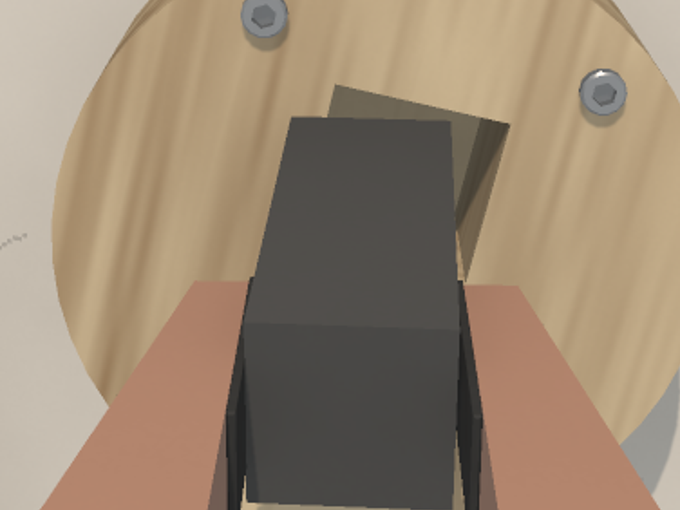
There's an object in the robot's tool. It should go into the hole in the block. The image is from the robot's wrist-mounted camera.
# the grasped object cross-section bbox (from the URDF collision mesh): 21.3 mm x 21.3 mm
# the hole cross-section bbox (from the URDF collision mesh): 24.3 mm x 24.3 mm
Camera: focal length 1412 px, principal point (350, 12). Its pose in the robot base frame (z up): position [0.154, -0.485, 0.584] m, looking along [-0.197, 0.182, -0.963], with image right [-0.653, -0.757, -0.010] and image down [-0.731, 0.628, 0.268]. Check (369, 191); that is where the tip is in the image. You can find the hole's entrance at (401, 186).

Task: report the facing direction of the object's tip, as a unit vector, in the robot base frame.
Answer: [0.02, -0.07, -1.00]
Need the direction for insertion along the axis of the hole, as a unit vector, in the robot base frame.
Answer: [0.00, 0.00, -1.00]
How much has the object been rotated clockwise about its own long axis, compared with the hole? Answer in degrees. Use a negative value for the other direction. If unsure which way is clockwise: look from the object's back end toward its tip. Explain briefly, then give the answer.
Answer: Across its tip, its midline runs from (291, 188) to (448, 193)
Matched to the hole, that would run from (293, 173) to (446, 208)
So it's rolled about 13° counterclockwise
So: -13
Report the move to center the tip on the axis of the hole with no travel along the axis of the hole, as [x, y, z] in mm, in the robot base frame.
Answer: [-2.7, -3.4, 0.0]
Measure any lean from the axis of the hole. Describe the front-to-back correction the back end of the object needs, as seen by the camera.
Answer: Leaning toward the camera
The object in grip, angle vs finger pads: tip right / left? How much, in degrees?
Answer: Right, 2 degrees
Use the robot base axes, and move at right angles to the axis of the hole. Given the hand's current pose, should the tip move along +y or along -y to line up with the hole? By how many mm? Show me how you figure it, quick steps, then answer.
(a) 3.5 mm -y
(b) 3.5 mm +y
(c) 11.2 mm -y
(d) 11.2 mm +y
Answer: Move right ≈ 4.4 mm, along [-0.62, -0.78, 0.00]
Move farther from the camera ≈ -0.1 mm, along [-0.78, 0.62, 0.00]
y: 4.4 × -0.78 + -0.1 × 0.62 = -3.5 mm
So: a
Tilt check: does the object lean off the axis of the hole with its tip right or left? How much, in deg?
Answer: Right, 2 degrees
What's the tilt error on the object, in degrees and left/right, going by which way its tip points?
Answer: 2° right
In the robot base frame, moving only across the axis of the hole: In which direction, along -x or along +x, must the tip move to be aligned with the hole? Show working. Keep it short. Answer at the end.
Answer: Move right ≈ 4.4 mm, along [-0.62, -0.78, 0.00]
Move farther from the camera ≈ -0.1 mm, along [-0.78, 0.62, 0.00]
x: 4.4 × -0.62 + -0.1 × -0.78 = -2.7 mm
So: -x
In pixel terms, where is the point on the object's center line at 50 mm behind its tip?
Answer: (351, 406)
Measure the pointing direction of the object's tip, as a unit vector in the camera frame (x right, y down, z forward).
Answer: [0.05, -0.32, 0.95]
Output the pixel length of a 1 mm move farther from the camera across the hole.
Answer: 6.8
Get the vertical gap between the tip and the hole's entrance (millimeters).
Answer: 1.2 mm
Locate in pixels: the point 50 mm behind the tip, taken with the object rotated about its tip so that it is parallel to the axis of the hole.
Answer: (371, 382)
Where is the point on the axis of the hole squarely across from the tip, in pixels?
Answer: (401, 189)
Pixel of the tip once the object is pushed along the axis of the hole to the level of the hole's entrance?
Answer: (369, 187)
